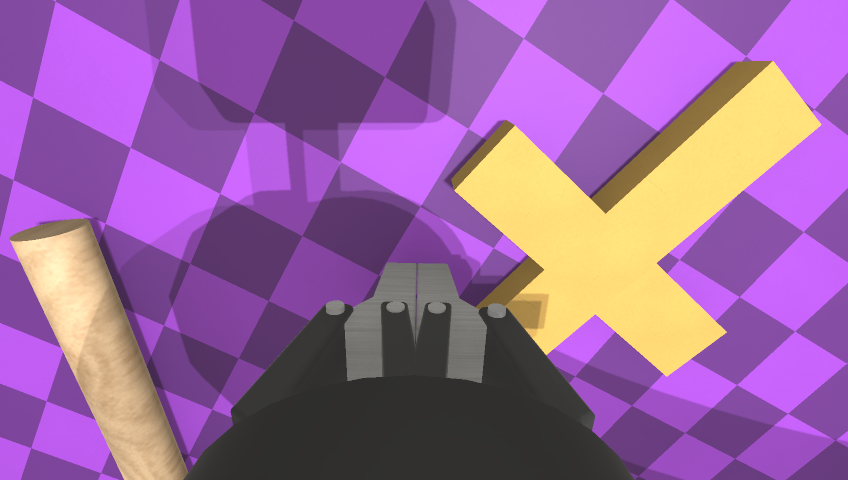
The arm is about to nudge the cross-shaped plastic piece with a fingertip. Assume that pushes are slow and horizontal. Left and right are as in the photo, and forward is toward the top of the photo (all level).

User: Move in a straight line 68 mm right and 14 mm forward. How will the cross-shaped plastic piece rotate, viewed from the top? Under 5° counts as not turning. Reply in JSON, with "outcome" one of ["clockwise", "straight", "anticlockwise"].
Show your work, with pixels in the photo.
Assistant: The push goes from (416, 287) to (631, 247).
In the photo, it goes mostly right.
The center of mass is at (592, 257).
The push's line passes through the center of mass.
Pushing right, through the center of mass, slides it with almost no turn.
Answer: {"outcome": "straight"}
